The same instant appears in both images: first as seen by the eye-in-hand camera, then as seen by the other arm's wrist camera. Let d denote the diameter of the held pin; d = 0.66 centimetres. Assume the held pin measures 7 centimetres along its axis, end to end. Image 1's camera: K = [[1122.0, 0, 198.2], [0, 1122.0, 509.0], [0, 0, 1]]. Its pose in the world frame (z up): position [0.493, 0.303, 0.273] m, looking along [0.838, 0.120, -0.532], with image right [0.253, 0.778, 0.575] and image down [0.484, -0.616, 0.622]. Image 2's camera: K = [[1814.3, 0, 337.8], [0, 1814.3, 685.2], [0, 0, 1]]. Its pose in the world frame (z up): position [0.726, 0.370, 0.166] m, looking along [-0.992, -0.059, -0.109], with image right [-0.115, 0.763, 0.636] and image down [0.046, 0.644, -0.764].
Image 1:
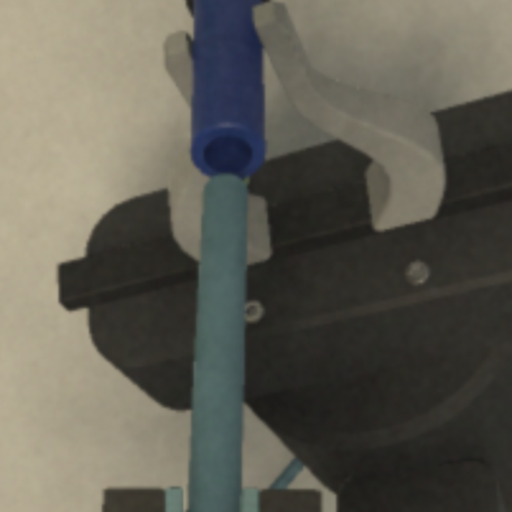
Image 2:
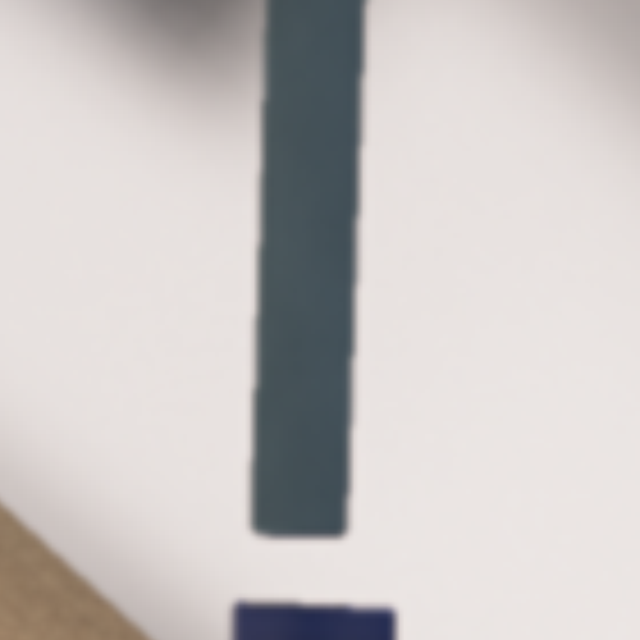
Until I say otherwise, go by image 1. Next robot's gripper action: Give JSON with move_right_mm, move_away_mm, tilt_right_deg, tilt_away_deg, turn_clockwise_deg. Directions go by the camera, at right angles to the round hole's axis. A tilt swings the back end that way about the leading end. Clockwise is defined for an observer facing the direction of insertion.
{"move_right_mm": 0.3, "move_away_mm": -2.7, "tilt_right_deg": 1, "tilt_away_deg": 2, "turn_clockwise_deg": 0}
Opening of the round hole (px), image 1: (227, 154)
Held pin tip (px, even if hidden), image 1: (225, 189)
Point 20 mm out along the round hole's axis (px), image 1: (227, 258)
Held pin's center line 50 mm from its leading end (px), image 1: (215, 475)
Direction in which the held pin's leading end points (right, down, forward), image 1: [0.04, -0.85, 0.52]
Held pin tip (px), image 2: (298, 537)
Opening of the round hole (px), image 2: (315, 603)
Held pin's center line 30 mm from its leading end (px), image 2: (313, 72)
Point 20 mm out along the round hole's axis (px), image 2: (328, 298)
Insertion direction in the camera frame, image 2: [-0.04, 1.00, 0.05]
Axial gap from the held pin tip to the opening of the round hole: 4 mm
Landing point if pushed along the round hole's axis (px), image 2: (295, 602)
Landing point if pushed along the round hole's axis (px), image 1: (225, 168)
